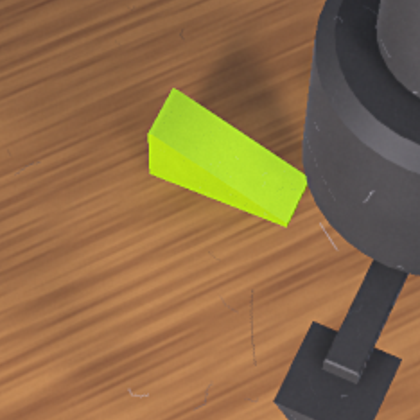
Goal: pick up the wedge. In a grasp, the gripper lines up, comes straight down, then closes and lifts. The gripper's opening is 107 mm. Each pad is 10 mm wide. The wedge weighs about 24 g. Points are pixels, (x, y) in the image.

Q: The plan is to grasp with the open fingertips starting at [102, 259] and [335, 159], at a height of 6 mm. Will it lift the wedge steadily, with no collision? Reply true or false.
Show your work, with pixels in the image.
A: Way in: clear.
The fingers overlap it by 10 mm from their tips.
They meet a corner or a slope.
That's too steep for friction to hold.
Answer: false
